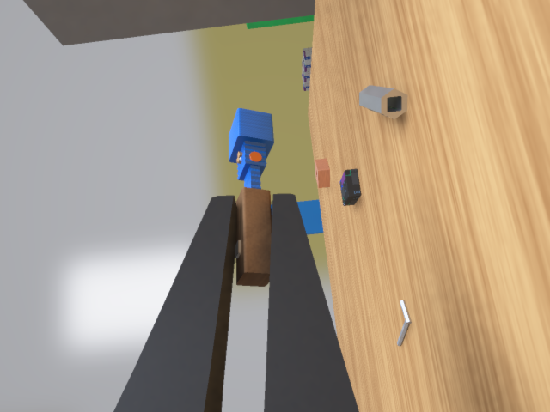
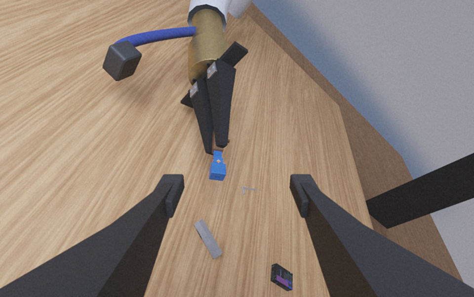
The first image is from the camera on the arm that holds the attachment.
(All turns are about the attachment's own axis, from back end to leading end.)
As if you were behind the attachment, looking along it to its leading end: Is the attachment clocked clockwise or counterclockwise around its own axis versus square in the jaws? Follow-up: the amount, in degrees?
Clockwise, 23°
